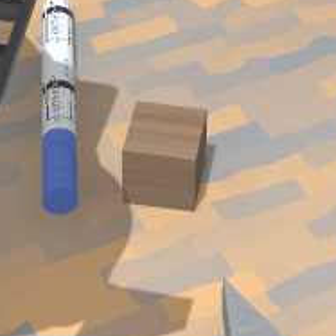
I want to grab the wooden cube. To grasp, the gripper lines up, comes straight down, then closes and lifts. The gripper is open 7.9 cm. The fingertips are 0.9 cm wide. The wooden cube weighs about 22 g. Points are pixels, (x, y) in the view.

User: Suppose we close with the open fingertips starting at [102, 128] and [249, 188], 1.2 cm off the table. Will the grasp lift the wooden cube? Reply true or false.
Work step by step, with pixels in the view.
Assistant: Way in: clear.
The fingers overlap it by 2.1 cm from their tips.
Width at the pads: 3.7 cm
Once gripped, the pads press on it about 15° from head-on.
Weight: about 22 g
Center of mass: [165, 155], 0.5 cm horizontally from the middle of where it's gripped
The pads can hold that.
Answer: true
